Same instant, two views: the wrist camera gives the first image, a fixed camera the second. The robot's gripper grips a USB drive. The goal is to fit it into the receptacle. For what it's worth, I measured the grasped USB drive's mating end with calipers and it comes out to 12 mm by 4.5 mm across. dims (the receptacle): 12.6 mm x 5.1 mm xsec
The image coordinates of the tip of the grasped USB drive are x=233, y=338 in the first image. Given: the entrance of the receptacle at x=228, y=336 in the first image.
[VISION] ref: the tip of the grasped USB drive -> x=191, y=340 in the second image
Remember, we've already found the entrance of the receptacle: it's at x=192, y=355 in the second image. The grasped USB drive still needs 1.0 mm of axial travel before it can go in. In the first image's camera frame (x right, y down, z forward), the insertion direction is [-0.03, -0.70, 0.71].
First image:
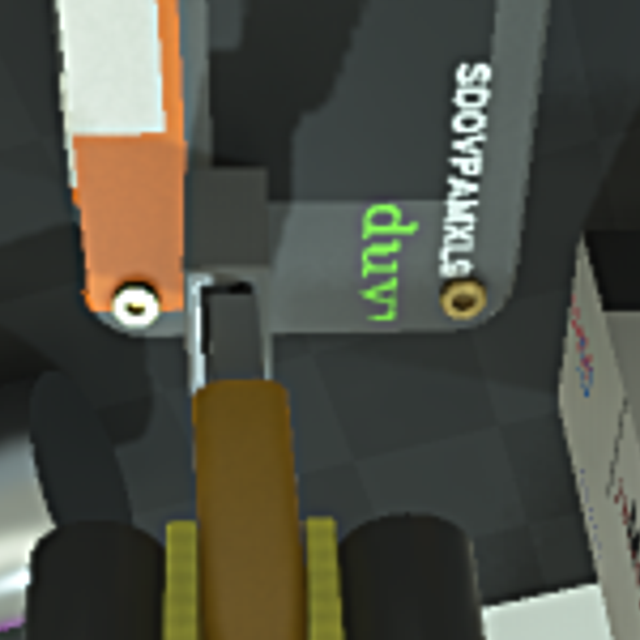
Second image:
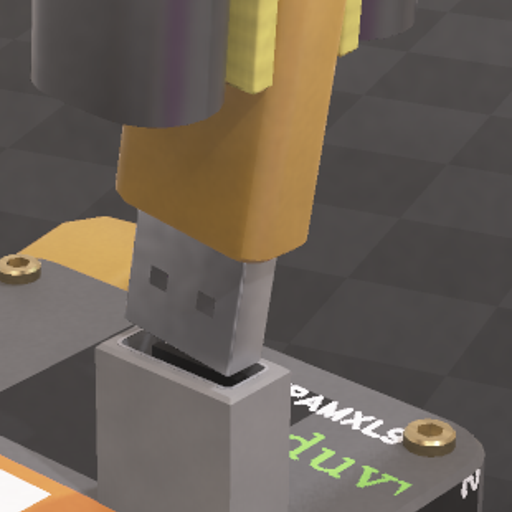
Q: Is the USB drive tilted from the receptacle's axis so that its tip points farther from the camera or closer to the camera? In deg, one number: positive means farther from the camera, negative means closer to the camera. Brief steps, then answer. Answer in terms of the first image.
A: Tip at x=233, y=338
30 mm back along its center line: x=252, y=610
If it were straight, that would be at x=236, y=580
The difference has a component of 31.8 px farther from the camera
At about 8.32 px/mm, that's 31.8 / 8.32 = 3.8 mm
Its back end leans asin(3.8 / 30) = 7° that way, so its tip points closer to the camera
Answer: -7
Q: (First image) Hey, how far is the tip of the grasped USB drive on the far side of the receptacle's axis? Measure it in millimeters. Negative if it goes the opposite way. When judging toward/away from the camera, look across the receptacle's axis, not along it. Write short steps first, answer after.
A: The first image: tip at x=233, y=338, receptacle at x=228, y=336
The second image: tip at x=191, y=340, receptacle at x=192, y=355
Let g be the gap along the axis, d the offset away from the first image's camera, and s the offset to the right in the first image
s ≈ 0.5 mm
In the first image it looks 0.2 mm out along the axis: 0.63 g + 0.77 d = 0.2
In the second image it looks 1.2 mm out along the axis: 0.88 g - 0.31 d + 0.35 s = 1.2
Solving: g = 1.0 mm, d = -0.5 mm
Answer: -0.5
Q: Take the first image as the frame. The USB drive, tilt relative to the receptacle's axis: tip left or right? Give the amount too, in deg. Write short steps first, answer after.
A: Tip at x=233, y=338
30 mm back along its center line: x=252, y=610
If it were straight, that would be at x=236, y=580
The difference has a component of 15.8 px right
At about 12.53 px/mm, that's 15.8 / 12.53 = 1.3 mm
Its back end leans asin(1.3 / 30) = 2° that way, so its tip points left
Answer: left, 2 degrees
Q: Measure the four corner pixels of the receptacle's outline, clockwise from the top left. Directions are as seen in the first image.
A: x=198, y=283, x=254, y=281, x=256, y=387, x=203, y=388
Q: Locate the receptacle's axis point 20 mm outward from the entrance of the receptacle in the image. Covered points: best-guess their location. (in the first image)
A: x=229, y=488
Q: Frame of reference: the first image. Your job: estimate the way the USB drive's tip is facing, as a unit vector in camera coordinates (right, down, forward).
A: [-0.07, -0.79, 0.61]
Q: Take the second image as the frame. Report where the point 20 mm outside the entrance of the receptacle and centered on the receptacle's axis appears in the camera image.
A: x=192, y=139
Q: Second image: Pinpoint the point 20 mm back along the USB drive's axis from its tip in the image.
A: x=221, y=132
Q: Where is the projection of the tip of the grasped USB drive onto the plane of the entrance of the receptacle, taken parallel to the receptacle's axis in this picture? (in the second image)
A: x=191, y=350
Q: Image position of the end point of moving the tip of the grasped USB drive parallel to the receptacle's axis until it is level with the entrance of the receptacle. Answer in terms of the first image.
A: x=233, y=331
